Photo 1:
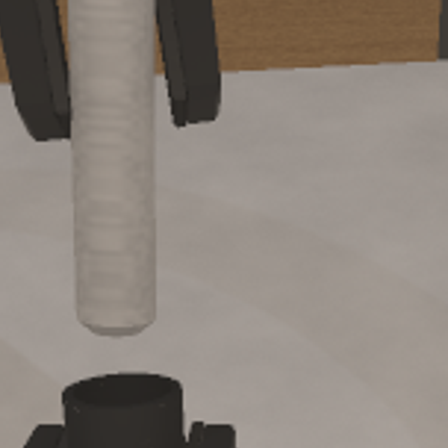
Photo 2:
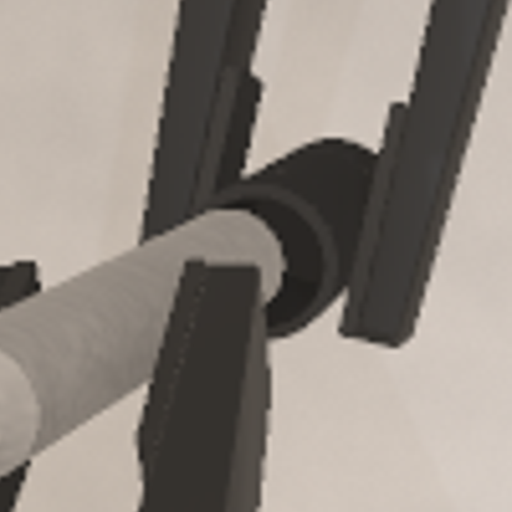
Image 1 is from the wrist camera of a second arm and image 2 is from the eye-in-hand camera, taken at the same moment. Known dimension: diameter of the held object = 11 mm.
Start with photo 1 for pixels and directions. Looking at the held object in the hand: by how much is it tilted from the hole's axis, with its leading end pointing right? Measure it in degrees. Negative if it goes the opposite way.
-3
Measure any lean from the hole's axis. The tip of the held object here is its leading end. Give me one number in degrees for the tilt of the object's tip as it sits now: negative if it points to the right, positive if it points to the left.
+3°
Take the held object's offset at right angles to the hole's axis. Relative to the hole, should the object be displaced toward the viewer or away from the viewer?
Away from the viewer
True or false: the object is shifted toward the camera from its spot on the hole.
True
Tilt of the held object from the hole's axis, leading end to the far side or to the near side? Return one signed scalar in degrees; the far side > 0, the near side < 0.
0
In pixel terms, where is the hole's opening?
(122, 390)
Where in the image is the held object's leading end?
(116, 330)
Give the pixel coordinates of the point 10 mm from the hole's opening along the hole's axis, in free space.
(117, 323)
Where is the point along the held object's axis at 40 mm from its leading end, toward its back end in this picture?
(111, 33)
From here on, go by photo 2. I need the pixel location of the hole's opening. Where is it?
(258, 262)
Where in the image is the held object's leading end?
(236, 259)
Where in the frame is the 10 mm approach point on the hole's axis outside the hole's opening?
(234, 279)
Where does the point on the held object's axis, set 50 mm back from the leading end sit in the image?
(44, 367)
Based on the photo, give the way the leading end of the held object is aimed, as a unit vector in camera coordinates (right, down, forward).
[0.14, -0.22, 0.97]
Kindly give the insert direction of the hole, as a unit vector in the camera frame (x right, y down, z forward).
[0.08, -0.22, 0.97]
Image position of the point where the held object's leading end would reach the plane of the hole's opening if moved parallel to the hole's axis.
(258, 243)
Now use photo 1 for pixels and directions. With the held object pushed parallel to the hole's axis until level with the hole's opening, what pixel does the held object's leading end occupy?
(121, 394)
